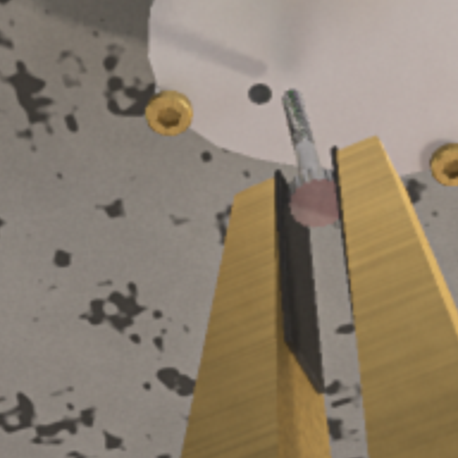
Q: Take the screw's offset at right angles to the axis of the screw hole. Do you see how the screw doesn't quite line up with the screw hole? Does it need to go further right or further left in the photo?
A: It needs to go further left.

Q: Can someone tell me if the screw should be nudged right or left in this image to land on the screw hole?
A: It should be nudged left.

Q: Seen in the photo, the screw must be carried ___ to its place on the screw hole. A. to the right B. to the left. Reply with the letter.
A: B

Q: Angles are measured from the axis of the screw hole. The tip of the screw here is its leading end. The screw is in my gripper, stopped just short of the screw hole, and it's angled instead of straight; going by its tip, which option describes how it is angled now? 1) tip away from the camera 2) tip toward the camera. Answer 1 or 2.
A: 1

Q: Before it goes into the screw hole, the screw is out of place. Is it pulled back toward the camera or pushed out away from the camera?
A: Pulled back

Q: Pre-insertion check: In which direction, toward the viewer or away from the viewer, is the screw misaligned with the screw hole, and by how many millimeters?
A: Toward the viewer, 2 mm

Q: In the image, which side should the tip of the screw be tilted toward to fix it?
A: Right
